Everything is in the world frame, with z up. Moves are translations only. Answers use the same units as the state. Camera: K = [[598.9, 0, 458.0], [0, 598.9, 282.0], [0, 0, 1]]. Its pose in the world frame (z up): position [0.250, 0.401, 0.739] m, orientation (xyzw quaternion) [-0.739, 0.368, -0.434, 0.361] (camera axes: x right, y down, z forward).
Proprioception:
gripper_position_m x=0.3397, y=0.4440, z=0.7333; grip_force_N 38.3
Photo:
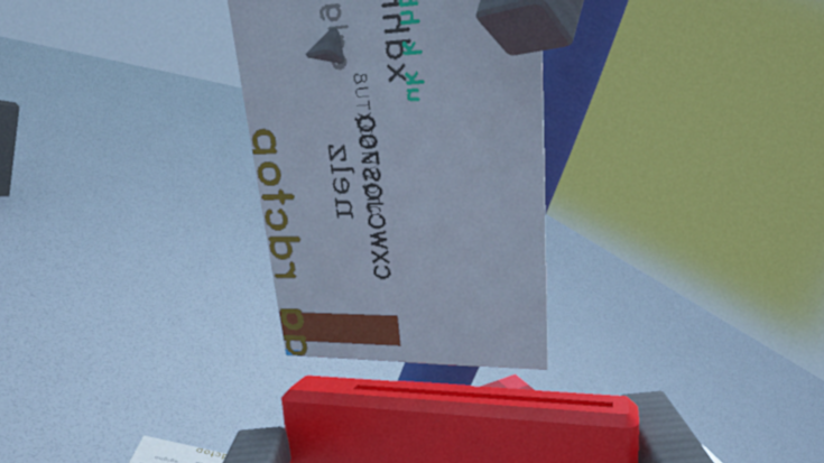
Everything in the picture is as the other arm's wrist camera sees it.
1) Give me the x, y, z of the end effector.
x=0.3397, y=0.4440, z=0.7333
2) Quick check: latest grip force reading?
38.3 N
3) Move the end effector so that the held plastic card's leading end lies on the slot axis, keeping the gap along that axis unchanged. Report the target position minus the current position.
x=0.0110, y=-0.0088, z=0.0043
